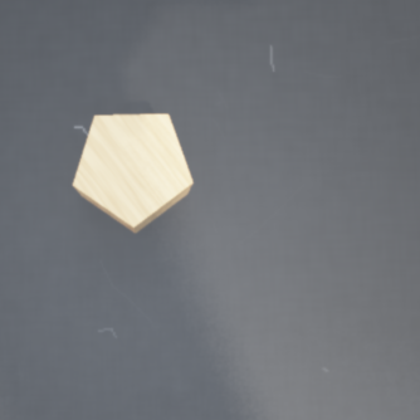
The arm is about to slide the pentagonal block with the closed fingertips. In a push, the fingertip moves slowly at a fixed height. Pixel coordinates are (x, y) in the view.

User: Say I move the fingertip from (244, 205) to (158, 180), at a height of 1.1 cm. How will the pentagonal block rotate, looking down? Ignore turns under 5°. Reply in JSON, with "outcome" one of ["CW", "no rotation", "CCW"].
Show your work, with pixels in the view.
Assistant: In the view, it goes mostly left.
The center of mass is at (133, 171).
The push's line passes through the center of mass.
Pushing left, through the center of mass, slides it with almost no turn.
Answer: {"outcome": "no rotation"}
